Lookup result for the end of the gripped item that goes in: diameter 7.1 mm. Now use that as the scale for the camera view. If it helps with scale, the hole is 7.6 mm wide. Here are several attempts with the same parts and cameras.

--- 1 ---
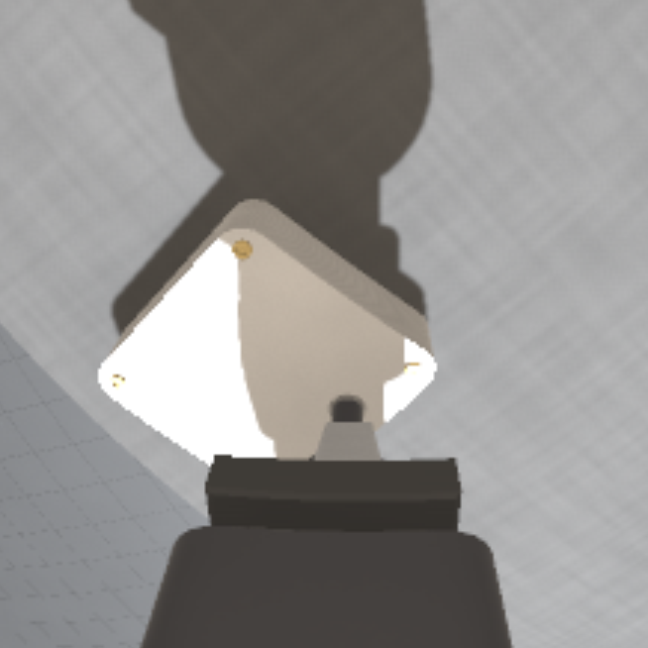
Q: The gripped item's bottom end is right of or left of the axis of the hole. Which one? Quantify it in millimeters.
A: 0.0 mm

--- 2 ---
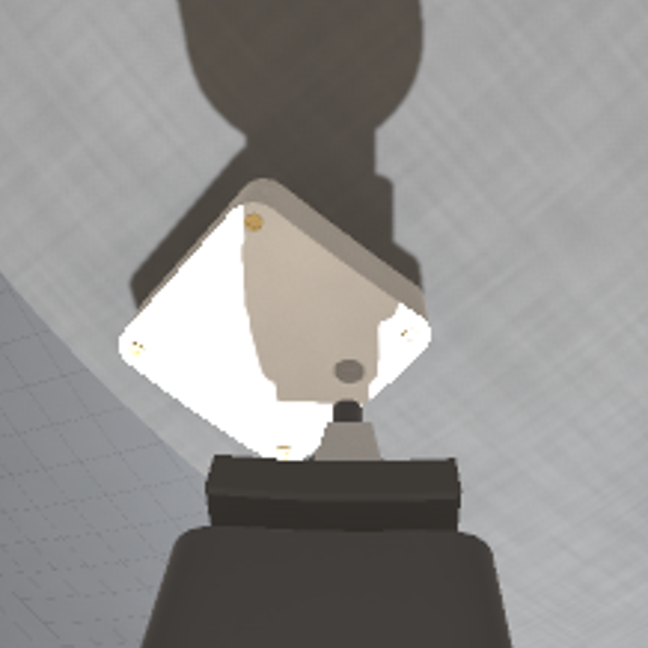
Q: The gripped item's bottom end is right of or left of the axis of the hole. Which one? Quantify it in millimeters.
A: Left, 0.1 mm

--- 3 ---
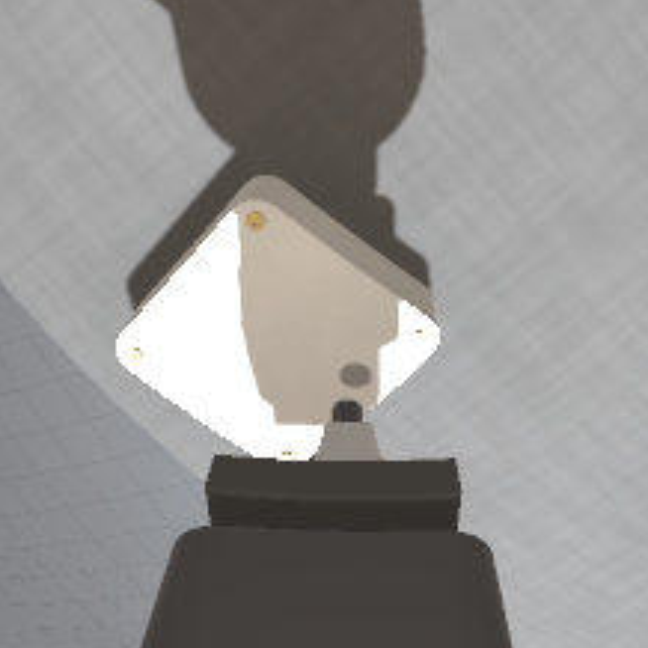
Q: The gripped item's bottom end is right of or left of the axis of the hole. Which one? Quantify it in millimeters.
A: Left, 1.6 mm
